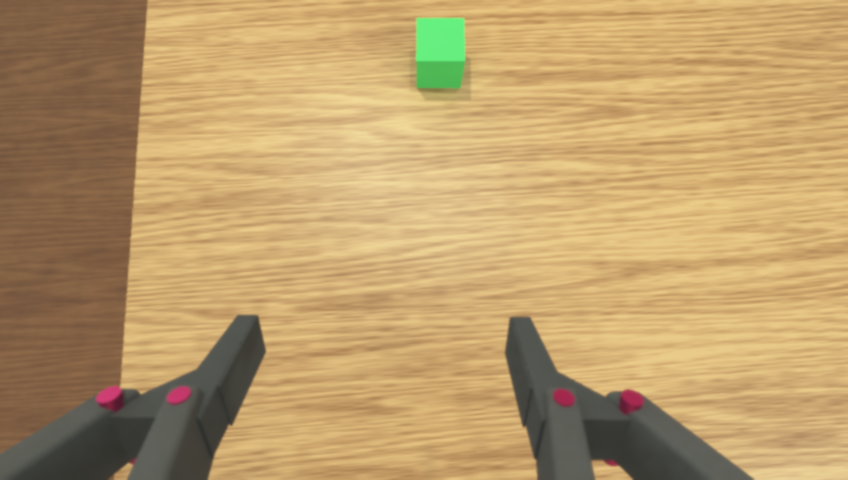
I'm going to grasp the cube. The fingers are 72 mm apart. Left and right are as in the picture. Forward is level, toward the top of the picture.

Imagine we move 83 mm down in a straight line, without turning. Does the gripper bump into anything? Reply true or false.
false
